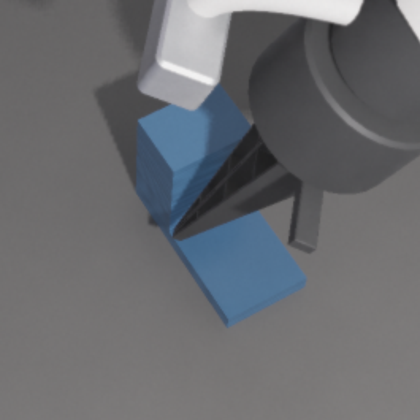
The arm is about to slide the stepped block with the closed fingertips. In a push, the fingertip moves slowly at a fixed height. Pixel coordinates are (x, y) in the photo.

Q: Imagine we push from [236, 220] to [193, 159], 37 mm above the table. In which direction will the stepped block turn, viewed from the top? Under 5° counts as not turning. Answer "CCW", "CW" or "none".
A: none
